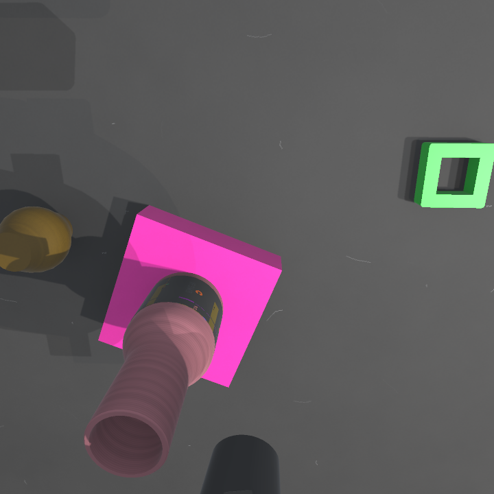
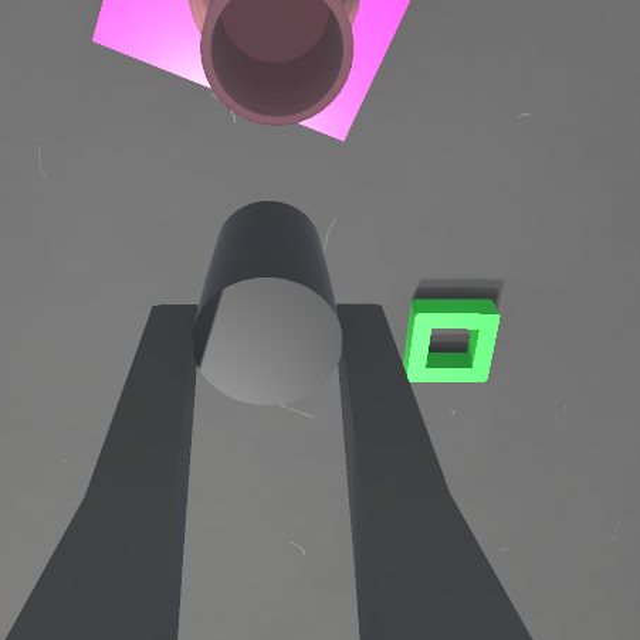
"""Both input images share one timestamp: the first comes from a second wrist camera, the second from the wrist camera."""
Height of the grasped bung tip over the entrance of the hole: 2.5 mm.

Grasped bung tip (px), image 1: [245, 461]
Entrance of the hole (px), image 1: [125, 445]
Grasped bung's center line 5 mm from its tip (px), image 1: [243, 478]
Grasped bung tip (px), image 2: [268, 249]
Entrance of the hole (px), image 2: [277, 51]
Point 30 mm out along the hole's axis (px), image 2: [280, 119]
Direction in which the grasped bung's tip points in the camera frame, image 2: [-0.01, -0.51, 0.86]
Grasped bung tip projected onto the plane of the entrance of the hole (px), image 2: [268, 242]
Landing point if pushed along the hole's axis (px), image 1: [245, 453]
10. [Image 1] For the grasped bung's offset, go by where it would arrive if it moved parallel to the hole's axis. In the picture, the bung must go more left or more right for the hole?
More left
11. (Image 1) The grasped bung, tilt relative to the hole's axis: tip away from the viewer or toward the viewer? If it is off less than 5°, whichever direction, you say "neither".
neither
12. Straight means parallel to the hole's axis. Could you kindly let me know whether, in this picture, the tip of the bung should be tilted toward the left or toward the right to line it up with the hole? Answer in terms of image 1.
The tip should be tilted toward the left.
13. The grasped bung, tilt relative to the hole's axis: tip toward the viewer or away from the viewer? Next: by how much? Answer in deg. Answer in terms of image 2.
Away, 3°
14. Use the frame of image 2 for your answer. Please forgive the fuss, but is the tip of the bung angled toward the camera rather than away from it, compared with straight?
No
